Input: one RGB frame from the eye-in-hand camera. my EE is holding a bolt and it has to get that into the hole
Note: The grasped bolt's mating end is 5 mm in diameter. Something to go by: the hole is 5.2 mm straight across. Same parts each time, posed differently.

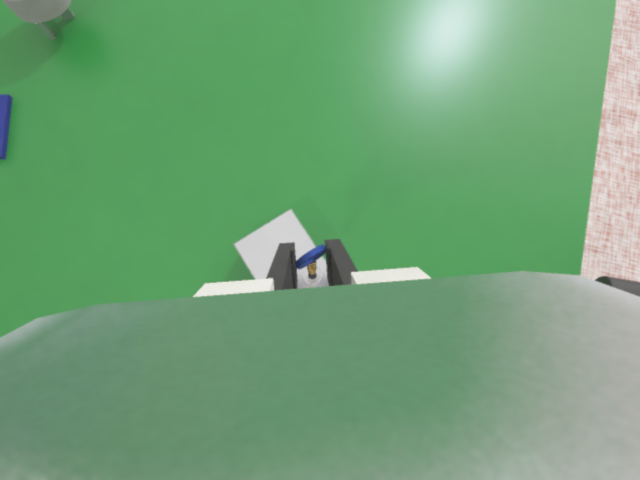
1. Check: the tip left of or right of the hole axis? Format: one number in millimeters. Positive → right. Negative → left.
0
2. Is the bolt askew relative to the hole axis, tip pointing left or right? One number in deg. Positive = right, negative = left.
0
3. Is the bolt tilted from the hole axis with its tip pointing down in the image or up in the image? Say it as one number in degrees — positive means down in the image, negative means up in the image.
0
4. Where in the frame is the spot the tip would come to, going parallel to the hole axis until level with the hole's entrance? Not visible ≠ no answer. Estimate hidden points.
(312, 275)
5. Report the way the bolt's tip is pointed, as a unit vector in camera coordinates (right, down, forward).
[-0.01, 0.22, 0.98]

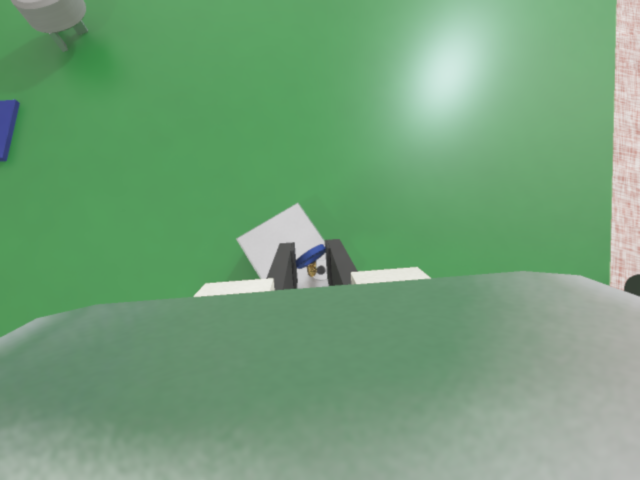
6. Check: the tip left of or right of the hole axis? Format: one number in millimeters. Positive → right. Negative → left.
-5
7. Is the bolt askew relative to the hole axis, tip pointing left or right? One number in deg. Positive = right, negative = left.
0
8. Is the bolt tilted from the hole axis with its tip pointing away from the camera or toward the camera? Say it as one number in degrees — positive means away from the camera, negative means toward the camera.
+5
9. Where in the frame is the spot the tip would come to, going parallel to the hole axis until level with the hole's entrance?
(311, 274)
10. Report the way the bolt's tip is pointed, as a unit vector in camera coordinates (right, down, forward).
[-0.01, 0.26, 0.97]

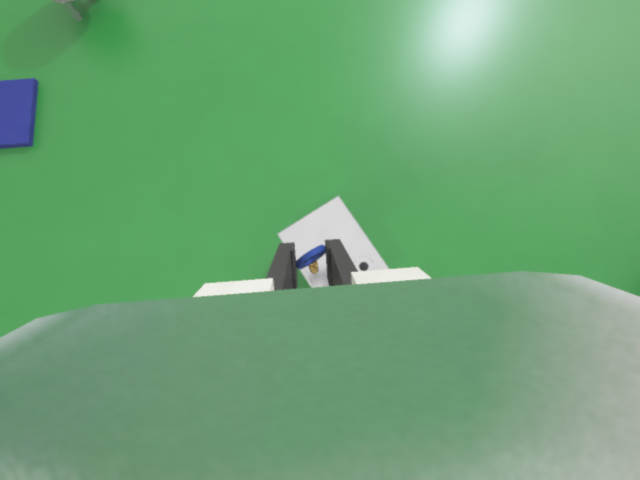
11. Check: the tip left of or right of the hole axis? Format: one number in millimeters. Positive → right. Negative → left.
-27
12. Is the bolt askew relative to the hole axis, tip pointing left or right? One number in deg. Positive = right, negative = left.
+1
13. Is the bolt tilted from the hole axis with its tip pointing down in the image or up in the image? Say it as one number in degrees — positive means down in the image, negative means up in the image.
0
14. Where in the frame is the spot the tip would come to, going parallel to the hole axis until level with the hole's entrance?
(314, 270)
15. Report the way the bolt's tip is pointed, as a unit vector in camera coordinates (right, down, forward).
[0.02, 0.21, 0.98]

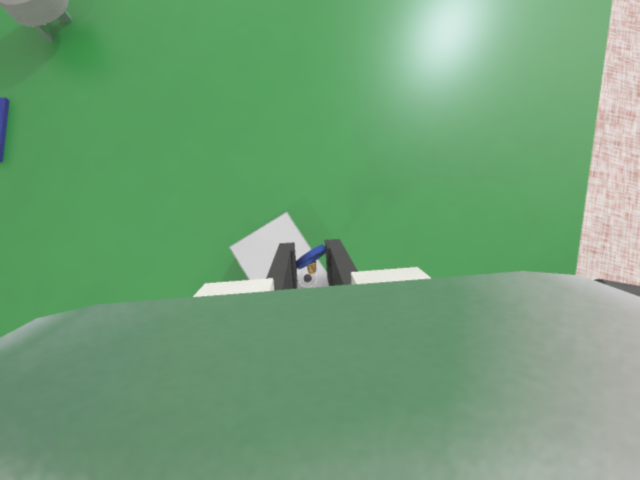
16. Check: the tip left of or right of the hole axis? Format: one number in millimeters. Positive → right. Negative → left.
+3
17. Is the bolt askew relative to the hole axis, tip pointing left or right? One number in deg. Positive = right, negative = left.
0
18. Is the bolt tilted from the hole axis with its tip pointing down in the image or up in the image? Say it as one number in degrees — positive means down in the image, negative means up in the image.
0
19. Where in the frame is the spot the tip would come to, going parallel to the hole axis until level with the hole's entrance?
(312, 275)
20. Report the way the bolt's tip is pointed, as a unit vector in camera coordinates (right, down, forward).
[-0.01, 0.22, 0.98]

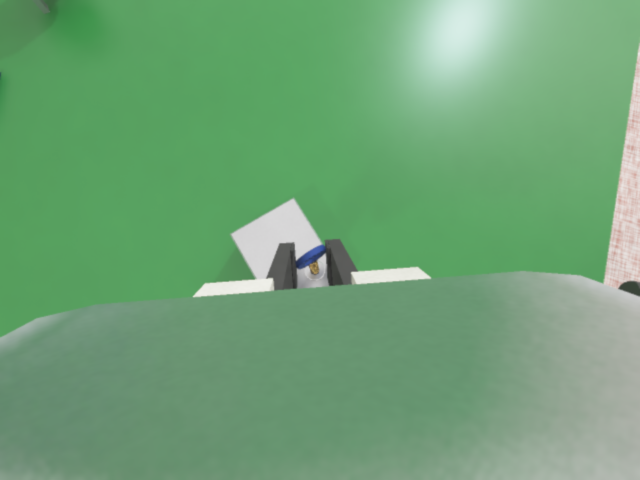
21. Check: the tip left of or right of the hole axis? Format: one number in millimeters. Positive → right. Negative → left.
0
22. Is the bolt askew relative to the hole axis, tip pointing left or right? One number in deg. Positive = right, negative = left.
+2
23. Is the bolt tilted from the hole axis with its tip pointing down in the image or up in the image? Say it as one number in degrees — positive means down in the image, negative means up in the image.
-1
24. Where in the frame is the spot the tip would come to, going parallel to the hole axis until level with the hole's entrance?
(314, 270)
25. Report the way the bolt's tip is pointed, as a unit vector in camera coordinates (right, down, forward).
[0.03, 0.21, 0.98]

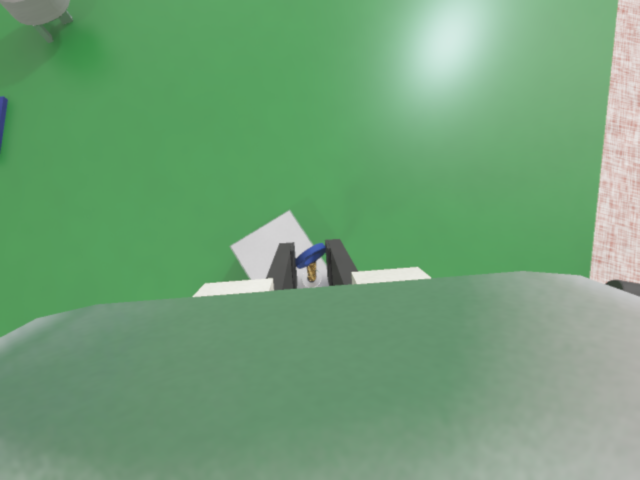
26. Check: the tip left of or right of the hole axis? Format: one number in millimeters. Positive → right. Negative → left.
+1
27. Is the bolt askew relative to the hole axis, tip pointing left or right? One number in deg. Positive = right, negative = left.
0
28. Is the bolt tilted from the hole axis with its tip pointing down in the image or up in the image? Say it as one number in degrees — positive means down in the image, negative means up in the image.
+4
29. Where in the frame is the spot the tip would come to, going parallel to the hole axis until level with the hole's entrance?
(312, 280)
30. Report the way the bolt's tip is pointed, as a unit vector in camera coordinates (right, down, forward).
[0.00, 0.32, 0.95]
